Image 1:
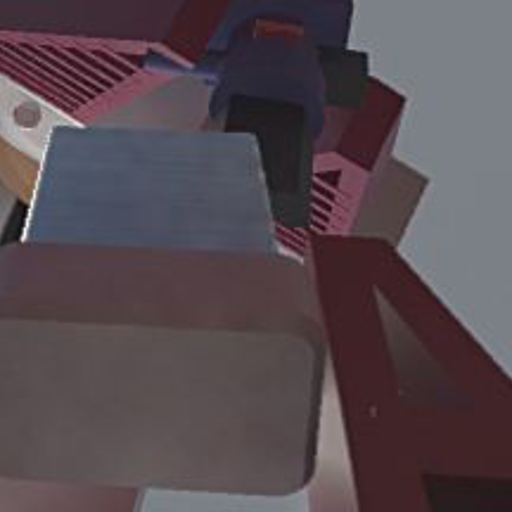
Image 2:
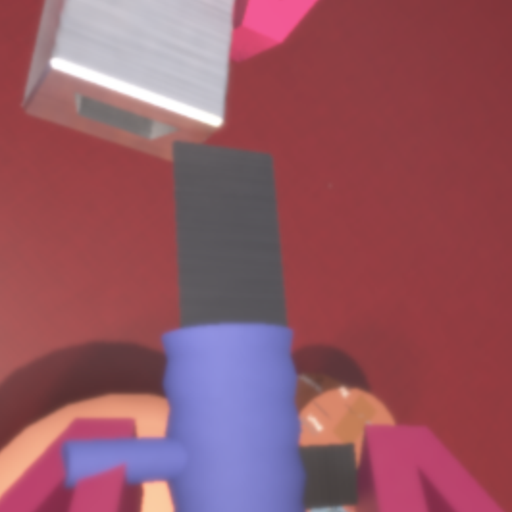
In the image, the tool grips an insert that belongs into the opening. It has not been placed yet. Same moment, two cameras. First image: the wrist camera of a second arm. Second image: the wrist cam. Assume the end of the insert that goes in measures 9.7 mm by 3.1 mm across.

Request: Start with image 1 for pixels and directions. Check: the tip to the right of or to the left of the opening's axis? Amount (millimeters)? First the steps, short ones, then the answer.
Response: Tip at (252, 202), opening at (151, 180)
Gap along the axis ≈ 1.9 mm
Pushed straight in, it lands at (254, 215)
Its miss has a component of 100.2 px to the right
Scale that way ≈ 12.73 px/mm
Offset = 100.2 / 12.73 = 7.9 mm
Answer: right, 7.9 mm

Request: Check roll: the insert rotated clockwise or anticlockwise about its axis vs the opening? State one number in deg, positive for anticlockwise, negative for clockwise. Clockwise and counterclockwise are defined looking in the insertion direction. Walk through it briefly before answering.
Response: Across its tip, its midline runs from (198, 192) to (307, 213)
Matched to the opening, that would run from (198, 195) to (308, 210)
So it's rolled about 4° anticlockwise
Answer: +4

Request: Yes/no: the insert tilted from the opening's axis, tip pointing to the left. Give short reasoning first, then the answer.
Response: Tip at (252, 202)
30 mm back along its center line: (274, 58)
If it were straight, that would be at (228, 58)
The difference has a component of 46.1 px to the right
At about 9.05 px/mm, that's 46.1 / 9.05 = 5.1 mm
Its tail end leans asin(5.1 / 30) = 10° that way, so its tip points to the left
Answer: yes
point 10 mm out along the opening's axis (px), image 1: (153, 122)
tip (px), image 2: (216, 153)
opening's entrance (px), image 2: (122, 119)
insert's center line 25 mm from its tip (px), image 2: (235, 445)
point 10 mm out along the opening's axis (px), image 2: (105, 222)
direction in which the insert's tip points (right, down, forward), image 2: [-0.06, -0.95, 0.31]
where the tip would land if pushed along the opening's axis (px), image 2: (218, 135)

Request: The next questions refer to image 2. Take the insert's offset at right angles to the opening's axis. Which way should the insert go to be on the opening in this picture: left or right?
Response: left

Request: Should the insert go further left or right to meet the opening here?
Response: left
